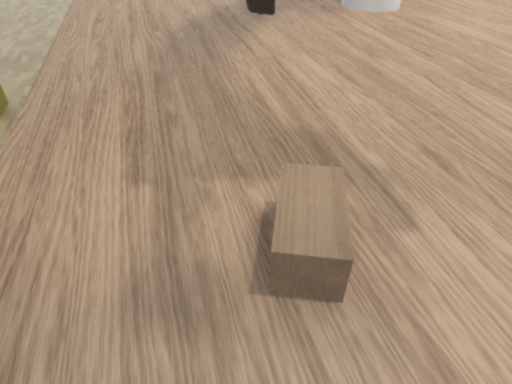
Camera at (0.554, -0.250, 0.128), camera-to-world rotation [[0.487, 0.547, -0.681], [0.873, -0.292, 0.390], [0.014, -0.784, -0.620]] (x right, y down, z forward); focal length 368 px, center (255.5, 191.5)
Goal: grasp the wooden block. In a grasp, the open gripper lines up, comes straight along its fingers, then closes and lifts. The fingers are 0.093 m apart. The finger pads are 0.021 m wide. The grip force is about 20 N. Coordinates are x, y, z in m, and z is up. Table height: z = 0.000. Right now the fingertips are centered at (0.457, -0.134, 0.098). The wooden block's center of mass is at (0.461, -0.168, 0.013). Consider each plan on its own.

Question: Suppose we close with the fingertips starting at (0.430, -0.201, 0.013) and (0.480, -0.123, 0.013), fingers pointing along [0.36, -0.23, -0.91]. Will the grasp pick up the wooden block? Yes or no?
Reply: Yes

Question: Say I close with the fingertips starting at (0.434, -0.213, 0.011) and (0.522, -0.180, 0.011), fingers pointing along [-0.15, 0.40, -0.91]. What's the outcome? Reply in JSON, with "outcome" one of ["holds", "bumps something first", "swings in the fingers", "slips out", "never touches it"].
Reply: {"outcome": "slips out"}

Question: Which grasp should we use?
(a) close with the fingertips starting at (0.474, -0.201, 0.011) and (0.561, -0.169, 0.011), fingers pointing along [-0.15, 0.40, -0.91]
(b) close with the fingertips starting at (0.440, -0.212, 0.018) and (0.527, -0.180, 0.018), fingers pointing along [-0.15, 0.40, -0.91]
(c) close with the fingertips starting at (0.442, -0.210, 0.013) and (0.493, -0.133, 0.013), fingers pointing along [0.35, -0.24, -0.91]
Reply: (c)

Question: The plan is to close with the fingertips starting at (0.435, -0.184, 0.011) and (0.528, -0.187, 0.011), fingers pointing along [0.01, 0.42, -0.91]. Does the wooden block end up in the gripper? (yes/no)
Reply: no

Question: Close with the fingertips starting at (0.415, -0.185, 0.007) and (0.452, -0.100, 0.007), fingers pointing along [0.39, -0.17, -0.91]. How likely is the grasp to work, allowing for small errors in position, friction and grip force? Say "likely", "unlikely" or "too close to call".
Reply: too close to call
